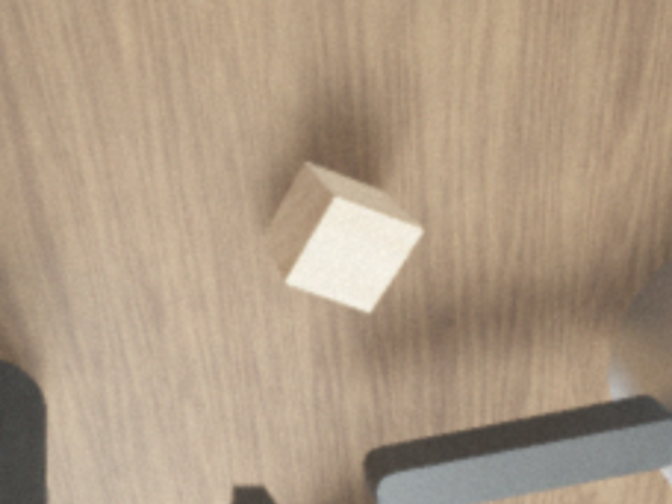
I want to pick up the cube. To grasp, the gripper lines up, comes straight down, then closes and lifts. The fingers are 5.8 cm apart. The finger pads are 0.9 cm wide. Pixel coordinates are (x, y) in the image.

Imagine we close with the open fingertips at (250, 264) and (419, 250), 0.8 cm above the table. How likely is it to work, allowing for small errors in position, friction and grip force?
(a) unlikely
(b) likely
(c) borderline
b
